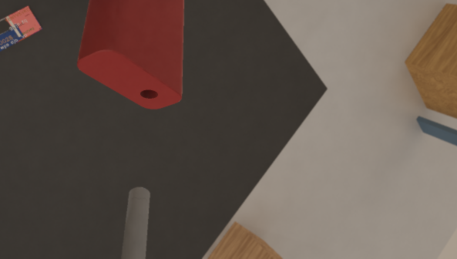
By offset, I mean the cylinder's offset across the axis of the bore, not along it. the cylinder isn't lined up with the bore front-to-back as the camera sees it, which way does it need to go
back, away from the camera
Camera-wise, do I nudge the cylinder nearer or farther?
farther
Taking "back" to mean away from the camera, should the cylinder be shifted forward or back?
back
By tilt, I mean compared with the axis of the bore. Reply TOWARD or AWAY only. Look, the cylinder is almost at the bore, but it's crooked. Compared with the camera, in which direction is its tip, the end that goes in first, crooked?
AWAY
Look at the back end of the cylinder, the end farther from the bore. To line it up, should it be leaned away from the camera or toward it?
Away
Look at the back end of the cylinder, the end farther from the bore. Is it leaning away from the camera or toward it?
Toward it
